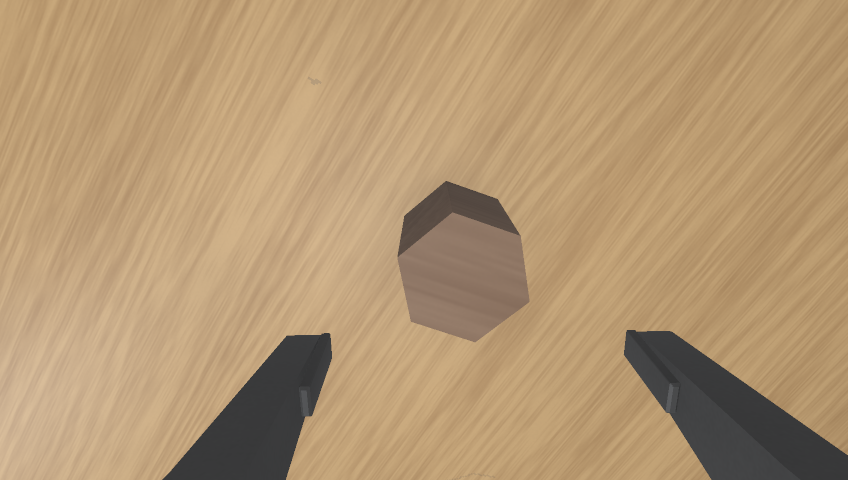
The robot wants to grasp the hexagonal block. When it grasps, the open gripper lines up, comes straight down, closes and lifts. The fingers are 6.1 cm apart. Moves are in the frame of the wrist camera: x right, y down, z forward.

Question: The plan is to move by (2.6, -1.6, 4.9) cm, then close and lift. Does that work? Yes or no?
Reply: No

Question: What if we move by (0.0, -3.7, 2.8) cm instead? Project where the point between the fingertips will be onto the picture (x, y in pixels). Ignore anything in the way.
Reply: (466, 180)

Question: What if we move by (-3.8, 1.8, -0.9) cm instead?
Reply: (284, 445)
